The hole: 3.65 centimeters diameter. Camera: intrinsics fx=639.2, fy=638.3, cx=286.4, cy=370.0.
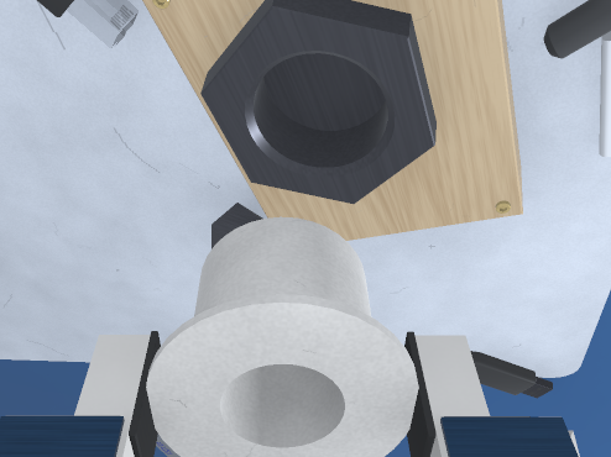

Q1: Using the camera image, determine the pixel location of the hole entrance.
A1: (318,120)
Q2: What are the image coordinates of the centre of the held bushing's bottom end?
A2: (282,289)
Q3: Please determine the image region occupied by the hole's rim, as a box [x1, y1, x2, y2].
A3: [252, 58, 386, 172]
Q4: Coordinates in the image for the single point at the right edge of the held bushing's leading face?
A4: (363,299)
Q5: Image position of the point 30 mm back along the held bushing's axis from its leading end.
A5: (282,394)
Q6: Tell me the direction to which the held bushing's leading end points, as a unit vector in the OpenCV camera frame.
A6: [0.00, -0.70, 0.71]
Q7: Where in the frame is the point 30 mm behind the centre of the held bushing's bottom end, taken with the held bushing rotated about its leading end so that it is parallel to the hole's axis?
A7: (258,418)
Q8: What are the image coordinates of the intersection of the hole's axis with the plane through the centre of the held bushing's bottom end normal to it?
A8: (283,312)
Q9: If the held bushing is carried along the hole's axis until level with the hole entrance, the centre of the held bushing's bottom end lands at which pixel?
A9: (319,92)
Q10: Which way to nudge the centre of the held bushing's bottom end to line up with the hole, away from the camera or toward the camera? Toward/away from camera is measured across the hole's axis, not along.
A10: Away
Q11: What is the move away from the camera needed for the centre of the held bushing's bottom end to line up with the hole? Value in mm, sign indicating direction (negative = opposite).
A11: 9
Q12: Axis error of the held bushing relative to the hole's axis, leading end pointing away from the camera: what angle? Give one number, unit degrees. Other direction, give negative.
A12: 16.9
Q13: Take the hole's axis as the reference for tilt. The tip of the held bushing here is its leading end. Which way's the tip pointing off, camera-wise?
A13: Away from the camera.
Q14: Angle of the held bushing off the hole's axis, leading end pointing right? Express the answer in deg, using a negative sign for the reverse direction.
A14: -6.5
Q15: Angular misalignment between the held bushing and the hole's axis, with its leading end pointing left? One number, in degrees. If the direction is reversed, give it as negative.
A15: 6.5
